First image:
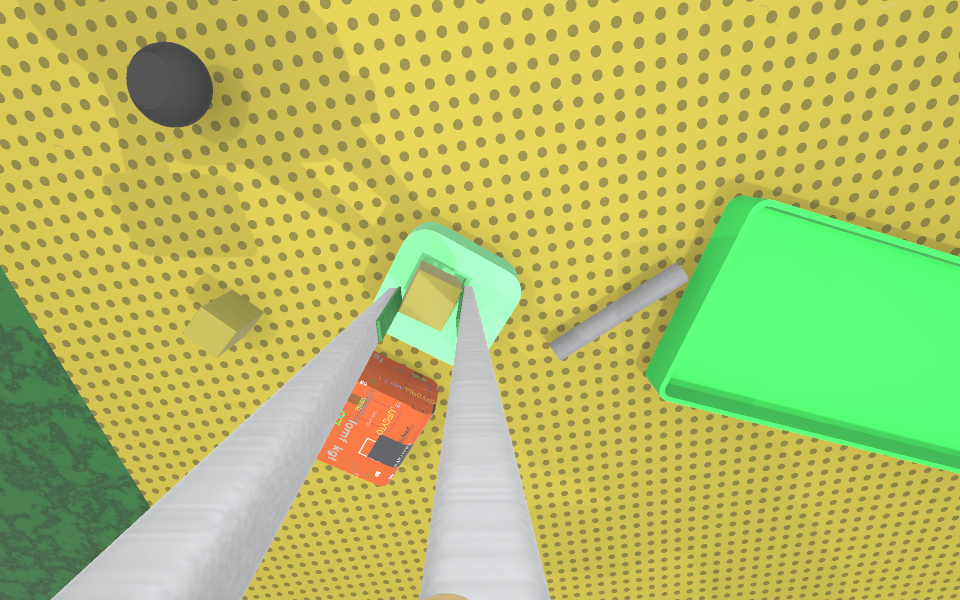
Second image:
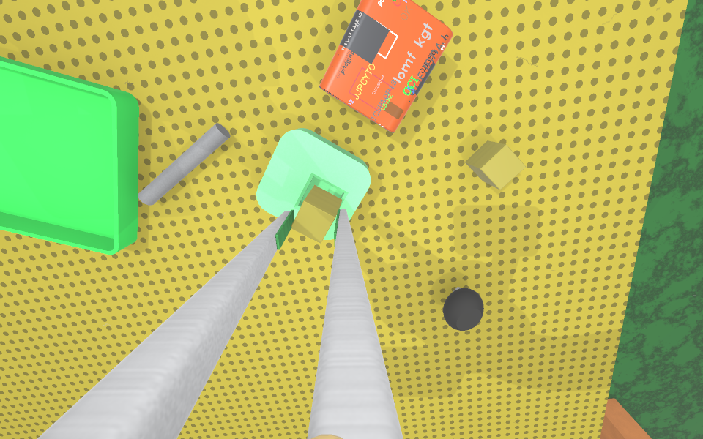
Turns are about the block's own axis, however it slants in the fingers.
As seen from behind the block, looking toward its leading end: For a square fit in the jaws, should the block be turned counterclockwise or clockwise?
counterclockwise
